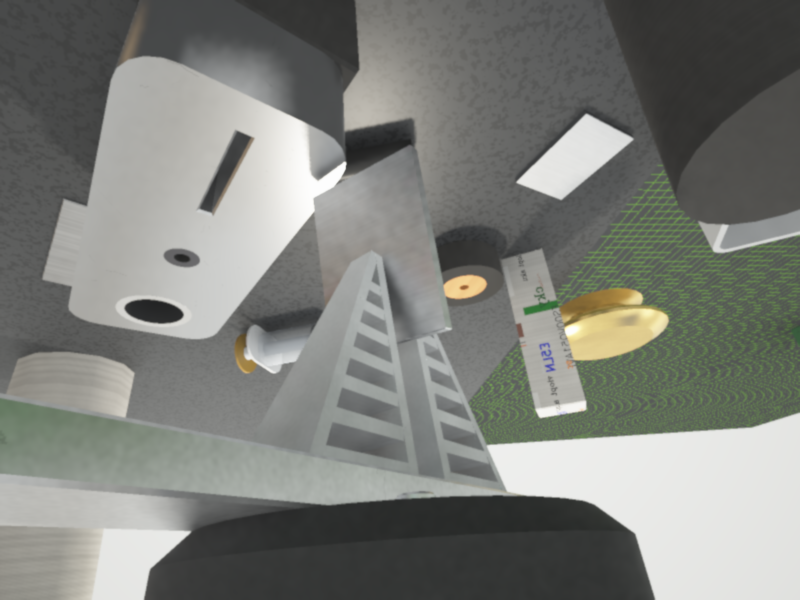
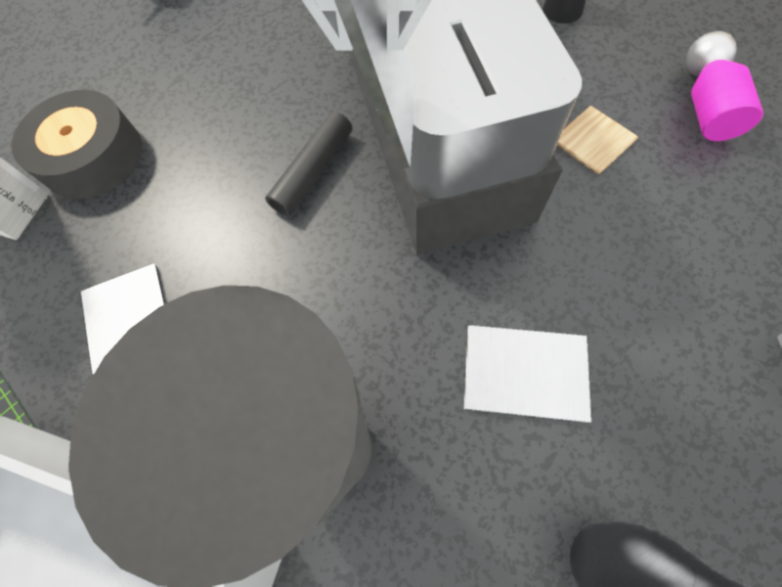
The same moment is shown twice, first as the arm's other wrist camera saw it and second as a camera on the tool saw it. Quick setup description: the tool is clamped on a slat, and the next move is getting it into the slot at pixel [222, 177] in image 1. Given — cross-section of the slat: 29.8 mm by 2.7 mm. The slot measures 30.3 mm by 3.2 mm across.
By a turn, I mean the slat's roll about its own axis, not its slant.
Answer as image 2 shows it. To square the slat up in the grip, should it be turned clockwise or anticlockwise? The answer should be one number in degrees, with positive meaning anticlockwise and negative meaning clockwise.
4
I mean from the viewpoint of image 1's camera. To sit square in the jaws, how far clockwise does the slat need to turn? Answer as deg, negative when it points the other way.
-4
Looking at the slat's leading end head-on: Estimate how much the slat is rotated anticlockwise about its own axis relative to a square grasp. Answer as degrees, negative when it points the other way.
4
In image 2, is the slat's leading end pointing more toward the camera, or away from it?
Away
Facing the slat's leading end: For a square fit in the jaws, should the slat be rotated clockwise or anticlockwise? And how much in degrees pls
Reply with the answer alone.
Clockwise, 4 degrees
